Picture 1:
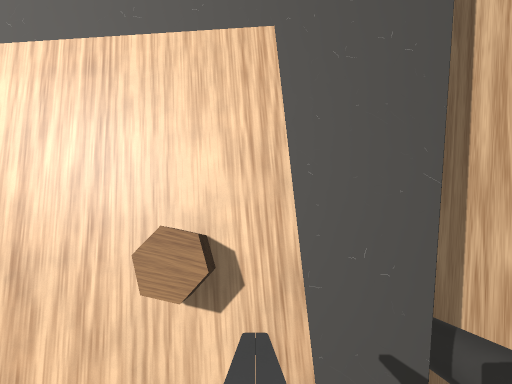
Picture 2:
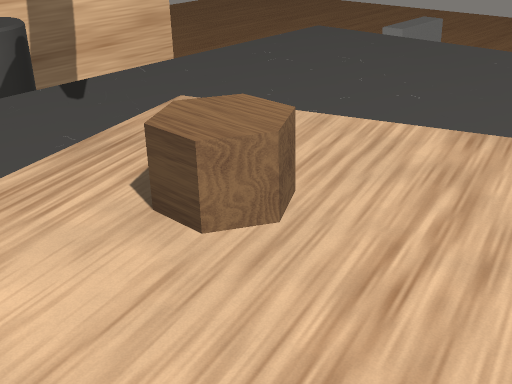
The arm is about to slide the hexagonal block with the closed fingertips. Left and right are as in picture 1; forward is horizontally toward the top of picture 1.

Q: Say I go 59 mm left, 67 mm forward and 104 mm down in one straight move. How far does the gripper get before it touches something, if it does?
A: All the way
